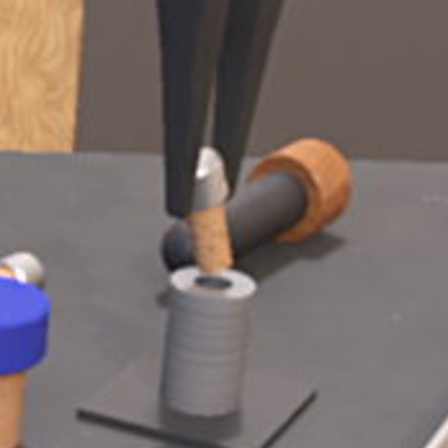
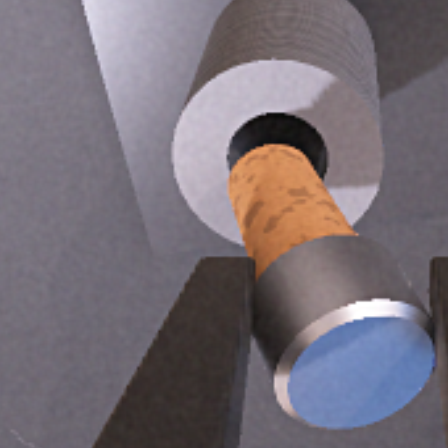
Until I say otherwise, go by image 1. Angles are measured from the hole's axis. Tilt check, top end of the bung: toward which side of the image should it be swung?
Right

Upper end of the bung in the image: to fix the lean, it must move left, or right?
right

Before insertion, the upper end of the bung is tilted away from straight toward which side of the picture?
Left

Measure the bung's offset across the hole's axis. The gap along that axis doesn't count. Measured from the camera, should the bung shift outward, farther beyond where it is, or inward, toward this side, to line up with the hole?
Inward

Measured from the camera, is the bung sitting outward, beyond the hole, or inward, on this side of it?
Outward

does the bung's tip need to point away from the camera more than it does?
no

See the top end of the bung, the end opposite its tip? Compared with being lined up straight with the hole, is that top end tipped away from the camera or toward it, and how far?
Toward the camera, 11 degrees.

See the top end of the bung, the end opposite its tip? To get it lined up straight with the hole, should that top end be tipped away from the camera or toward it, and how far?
Away from the camera, 11 degrees.
